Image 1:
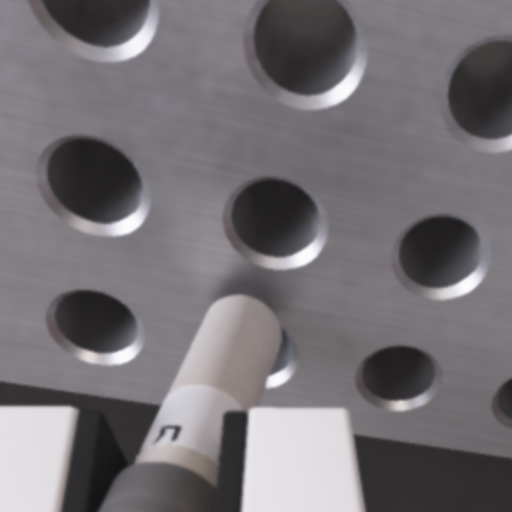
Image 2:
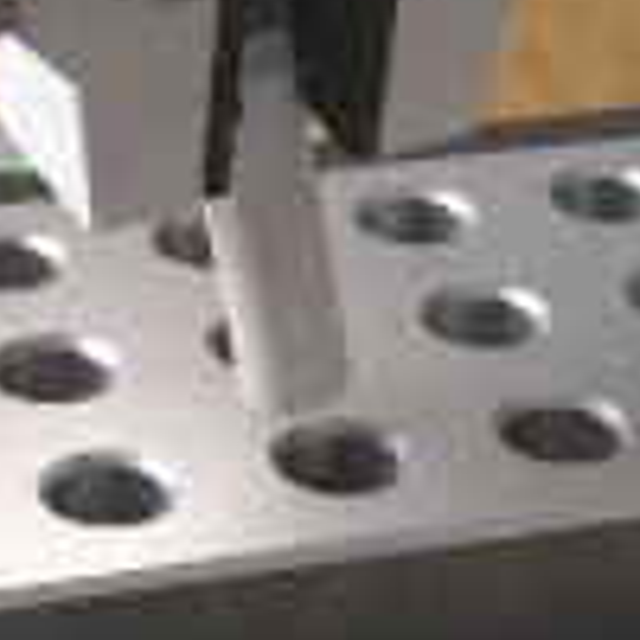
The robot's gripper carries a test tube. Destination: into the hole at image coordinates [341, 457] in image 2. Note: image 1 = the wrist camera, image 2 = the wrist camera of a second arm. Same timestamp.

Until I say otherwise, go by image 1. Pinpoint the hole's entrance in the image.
[253, 354]

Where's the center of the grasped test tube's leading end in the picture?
[245, 326]

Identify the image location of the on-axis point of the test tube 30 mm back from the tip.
[175, 494]

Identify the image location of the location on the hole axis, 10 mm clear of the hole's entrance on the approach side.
[249, 412]

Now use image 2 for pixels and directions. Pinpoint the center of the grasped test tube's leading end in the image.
[298, 391]

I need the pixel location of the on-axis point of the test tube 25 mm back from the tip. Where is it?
[242, 102]

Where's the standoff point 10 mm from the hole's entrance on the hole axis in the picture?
[346, 347]

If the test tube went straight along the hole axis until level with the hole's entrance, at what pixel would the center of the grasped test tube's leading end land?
[297, 419]

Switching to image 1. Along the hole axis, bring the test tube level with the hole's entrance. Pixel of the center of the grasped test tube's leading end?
[246, 312]

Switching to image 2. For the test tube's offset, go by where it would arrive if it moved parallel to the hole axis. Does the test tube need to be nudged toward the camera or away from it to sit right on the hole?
Toward it

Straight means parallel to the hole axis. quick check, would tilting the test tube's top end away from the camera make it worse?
yes

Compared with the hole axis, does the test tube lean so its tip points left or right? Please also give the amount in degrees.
right, 12°

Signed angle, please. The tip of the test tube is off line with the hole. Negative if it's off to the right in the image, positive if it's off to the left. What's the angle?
-12°

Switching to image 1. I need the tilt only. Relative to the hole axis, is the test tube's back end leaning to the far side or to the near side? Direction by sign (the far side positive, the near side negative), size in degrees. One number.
-8

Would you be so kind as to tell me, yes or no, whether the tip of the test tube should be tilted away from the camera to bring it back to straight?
No

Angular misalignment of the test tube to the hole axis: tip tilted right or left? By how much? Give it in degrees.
right, 10°

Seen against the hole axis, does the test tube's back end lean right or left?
left
